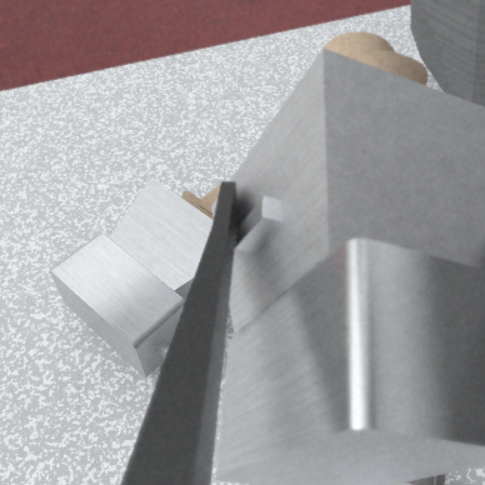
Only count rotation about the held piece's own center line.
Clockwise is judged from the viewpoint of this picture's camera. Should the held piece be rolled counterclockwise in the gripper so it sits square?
yes
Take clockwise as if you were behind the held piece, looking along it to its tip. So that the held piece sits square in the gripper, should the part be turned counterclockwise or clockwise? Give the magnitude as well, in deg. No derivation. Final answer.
24 deg counterclockwise
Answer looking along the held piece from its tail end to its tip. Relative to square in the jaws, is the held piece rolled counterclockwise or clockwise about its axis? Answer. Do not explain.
clockwise
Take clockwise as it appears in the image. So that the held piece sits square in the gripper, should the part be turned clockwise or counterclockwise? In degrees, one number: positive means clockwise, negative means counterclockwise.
-24
